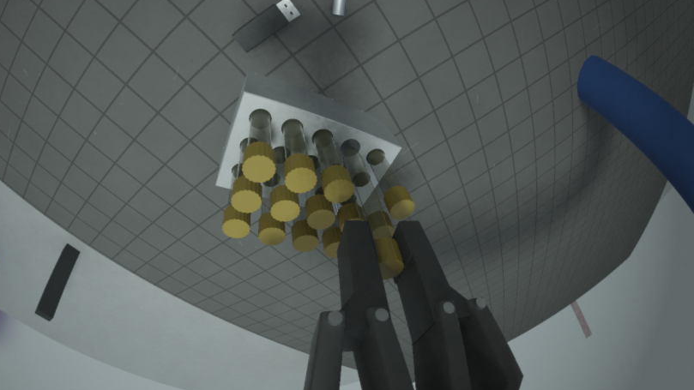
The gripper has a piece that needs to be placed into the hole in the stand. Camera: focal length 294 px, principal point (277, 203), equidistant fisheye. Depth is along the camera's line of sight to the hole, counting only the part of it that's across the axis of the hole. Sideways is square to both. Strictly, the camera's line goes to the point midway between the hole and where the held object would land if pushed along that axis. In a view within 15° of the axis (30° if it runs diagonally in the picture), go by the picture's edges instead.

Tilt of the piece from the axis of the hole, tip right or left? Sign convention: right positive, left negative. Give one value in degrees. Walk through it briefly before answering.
Tip at (349, 150)
50 mm back along its center line: (366, 201)
If it were straight, that would be at (370, 202)
The difference has a component of 3.4 px left
At about 1.94 px/mm, that's 3.4 / 1.94 = 1.8 mm
Its tail end leans asin(1.8 / 50) = 2° that way, so its tip points right
So: 2
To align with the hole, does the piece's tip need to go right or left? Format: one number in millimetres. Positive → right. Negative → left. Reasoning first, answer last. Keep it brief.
Tip at (349, 150), hole at (350, 147)
Gap along the axis ≈ 0.2 mm
Pushed straight in, it lands at (348, 149)
Its miss has a component of 2.1 px left
Scale that way ≈ 1.55 px/mm
Offset = 2.1 / 1.55 = 1.4 mm
So: 1.4
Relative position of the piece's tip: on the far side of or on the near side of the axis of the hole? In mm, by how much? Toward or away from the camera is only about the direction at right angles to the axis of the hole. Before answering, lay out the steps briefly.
Tip at (349, 150), hole at (350, 147)
Gap along the axis ≈ 0.2 mm
Pushed straight in, it lands at (348, 149)
Its miss has a component of 1.2 px to the far side
Scale that way ≈ 1.29 px/mm
Offset = 1.2 / 1.29 = 0.9 mm
So: Far side, 0.9 mm
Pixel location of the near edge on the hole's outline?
(346, 139)
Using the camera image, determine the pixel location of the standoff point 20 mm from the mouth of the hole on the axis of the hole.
(358, 165)
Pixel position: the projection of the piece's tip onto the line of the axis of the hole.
(350, 148)
